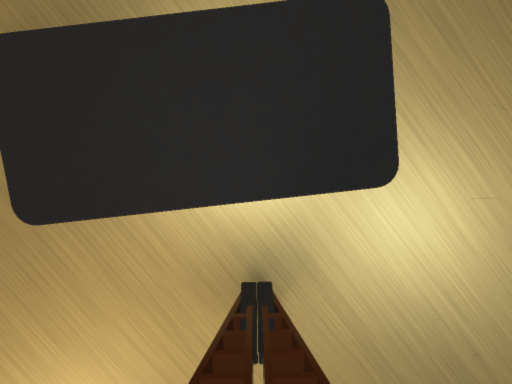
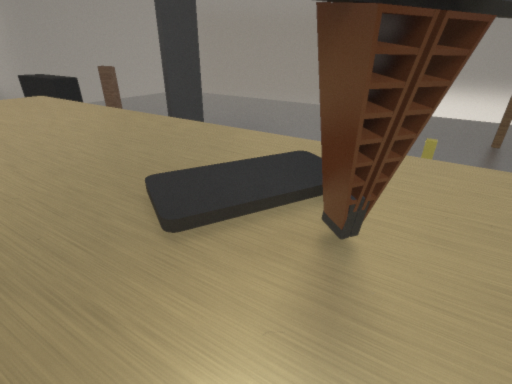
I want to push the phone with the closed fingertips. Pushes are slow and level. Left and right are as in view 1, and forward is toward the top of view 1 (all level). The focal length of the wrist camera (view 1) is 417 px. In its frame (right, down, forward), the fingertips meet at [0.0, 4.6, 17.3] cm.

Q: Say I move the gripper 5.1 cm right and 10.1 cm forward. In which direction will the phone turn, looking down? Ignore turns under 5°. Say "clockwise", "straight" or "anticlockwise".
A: anticlockwise

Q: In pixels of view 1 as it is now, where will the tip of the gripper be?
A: [390, 51]

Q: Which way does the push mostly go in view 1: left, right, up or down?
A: up

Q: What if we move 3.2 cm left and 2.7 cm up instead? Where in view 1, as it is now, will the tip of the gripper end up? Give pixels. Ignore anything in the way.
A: [165, 334]
